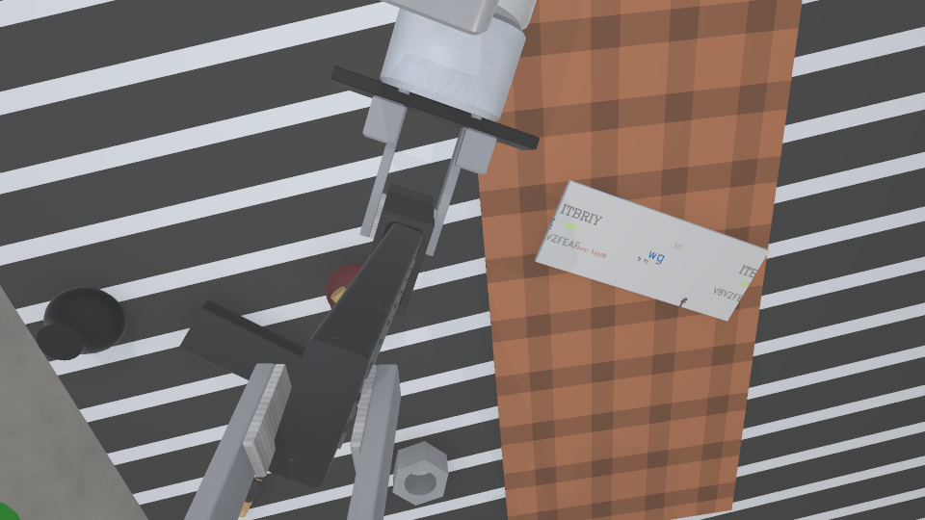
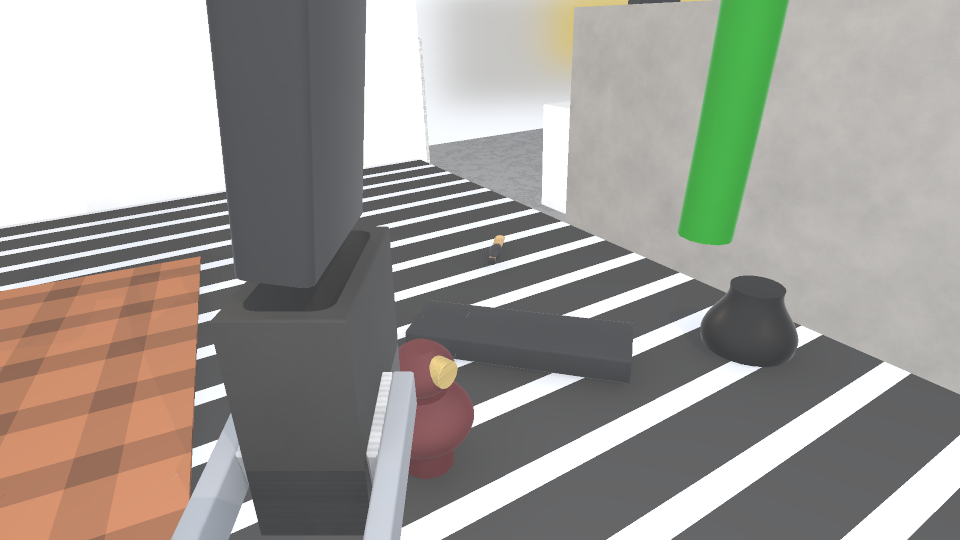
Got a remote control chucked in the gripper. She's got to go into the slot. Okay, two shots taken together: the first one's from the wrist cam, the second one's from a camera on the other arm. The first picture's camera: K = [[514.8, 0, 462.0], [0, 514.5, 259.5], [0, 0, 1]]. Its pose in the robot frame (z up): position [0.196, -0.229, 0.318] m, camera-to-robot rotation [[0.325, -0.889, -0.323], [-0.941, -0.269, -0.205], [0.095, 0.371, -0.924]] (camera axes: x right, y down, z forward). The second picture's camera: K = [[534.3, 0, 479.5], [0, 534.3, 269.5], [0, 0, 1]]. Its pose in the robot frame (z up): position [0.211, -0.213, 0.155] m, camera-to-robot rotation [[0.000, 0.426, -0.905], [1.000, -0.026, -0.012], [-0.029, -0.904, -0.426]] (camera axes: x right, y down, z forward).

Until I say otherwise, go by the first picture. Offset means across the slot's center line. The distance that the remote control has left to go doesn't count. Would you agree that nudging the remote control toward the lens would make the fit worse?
Yes
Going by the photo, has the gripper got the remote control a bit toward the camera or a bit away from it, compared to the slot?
A bit toward the camera, 2.4 mm.
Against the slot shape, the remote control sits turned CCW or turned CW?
CW
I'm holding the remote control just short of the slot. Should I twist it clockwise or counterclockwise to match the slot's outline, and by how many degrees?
Counterclockwise, 3 degrees.
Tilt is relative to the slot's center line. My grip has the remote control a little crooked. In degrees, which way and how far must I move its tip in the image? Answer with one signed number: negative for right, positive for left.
6°
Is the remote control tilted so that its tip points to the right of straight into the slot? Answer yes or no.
yes
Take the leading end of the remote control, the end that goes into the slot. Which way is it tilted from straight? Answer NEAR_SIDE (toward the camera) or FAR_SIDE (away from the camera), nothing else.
FAR_SIDE
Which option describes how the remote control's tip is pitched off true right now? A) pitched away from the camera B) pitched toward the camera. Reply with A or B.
A
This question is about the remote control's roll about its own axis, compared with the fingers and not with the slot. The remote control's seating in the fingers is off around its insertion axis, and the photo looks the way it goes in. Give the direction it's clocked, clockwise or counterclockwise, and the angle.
clockwise, 22°
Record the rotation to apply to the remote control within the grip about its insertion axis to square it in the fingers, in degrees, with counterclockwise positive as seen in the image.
+22°
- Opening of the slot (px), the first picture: (393,265)
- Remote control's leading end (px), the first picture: (394,265)
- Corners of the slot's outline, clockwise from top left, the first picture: (388,219), (425,230), (399,308), (363,298)
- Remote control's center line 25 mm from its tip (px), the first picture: (384,285)
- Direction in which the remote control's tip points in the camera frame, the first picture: [0.03, -0.28, 0.96]
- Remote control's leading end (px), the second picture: (307,239)
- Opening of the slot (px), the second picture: (315,264)
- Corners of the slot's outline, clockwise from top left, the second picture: (303,230), (373,230), (332,311), (235,311)
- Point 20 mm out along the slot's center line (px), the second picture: (301,165)
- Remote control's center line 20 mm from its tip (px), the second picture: (304,136)
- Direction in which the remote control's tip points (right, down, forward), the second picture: [-0.12, 0.88, 0.46]
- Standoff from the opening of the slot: 6.2 mm
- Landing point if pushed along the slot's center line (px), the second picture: (312,269)
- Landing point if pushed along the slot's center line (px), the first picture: (395,260)
